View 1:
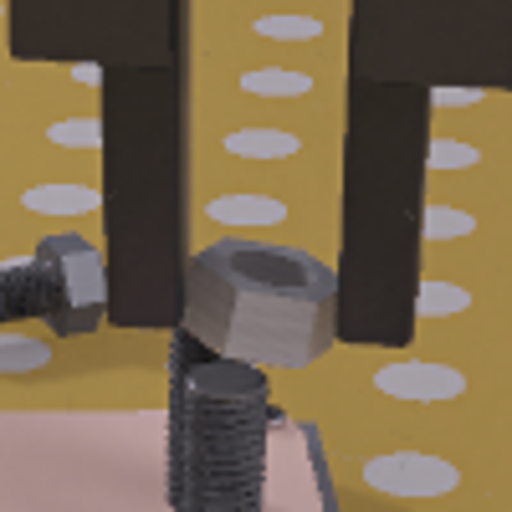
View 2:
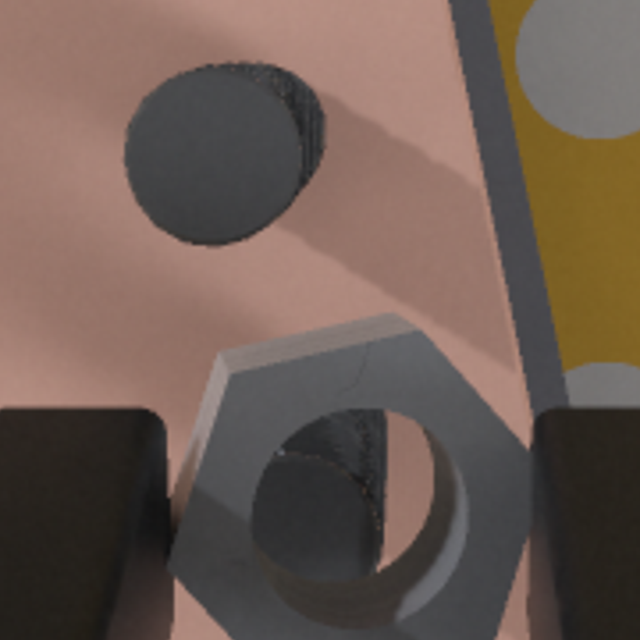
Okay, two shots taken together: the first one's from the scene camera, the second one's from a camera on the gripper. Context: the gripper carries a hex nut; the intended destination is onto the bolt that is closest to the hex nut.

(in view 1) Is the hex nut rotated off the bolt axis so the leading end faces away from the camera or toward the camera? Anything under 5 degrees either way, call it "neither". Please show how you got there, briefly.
If it were straight, the hex nut would be seen about 66° from end-on
It's seen about 68° from end-on
Its back end leans 68 - 66 = 2° away from the camera, so its leading end points toward the camera
Answer: neither
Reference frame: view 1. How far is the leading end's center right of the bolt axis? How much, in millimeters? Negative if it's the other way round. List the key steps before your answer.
Leading end at [255, 336], bolt at [227, 377]
Gap along the axis ≈ 4.2 mm
Pushed straight on, it lands at [253, 363]
Its miss has a component of 25.4 px right
Scale that way ≈ 7.19 px/mm
Offset = 25.4 / 7.19 = 3.5 mm
Answer: 3.5
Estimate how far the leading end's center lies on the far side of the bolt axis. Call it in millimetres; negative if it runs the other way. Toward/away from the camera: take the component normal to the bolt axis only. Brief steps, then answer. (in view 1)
View 1: leading end at [255, 336], bolt at [227, 377]
View 2: leading end at [336, 481], bolt at [292, 544]
Let g be the gap along the axis, d the offset away from view 1's camera, and s the offset to the right in view 1
s ≈ 3.5 mm
In view 1 it looks 5.8 mm out along the axis: 0.91 g + 0.42 d = 5.8
In view 2 it looks -4.3 mm out along the axis: 0.29 g - 0.91 d - 0.3 s = -4.3
Solving: g = 4.1 mm, d = 4.9 mm
Answer: 4.9
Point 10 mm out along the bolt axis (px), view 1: [230, 311]
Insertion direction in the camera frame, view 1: [-0.01, 0.85, 0.53]
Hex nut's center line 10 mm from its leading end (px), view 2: [360, 517]
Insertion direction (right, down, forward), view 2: [0.00, -0.02, 1.00]
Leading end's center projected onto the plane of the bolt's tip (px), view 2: [339, 465]
